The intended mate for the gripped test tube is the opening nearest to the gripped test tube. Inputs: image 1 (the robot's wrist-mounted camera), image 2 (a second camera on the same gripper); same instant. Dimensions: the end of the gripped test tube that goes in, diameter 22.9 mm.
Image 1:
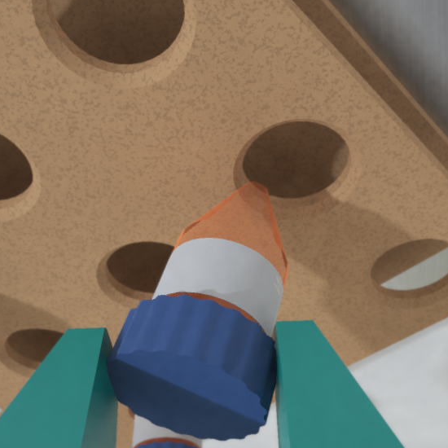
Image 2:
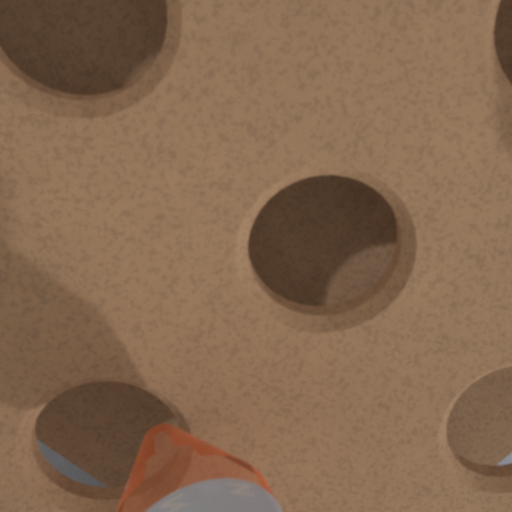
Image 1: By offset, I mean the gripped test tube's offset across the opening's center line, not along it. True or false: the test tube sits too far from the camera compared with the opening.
True
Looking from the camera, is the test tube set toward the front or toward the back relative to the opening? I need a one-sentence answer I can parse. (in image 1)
It is set toward the back.
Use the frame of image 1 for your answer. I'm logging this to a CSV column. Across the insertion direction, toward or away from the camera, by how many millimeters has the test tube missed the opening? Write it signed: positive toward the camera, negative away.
-2.0
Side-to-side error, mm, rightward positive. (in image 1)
-9.5 mm
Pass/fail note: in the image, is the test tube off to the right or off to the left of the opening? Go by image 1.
Off to the left
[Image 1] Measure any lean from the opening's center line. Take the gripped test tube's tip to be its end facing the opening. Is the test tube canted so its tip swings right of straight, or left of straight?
Right
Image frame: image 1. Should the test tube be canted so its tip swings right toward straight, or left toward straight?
Left
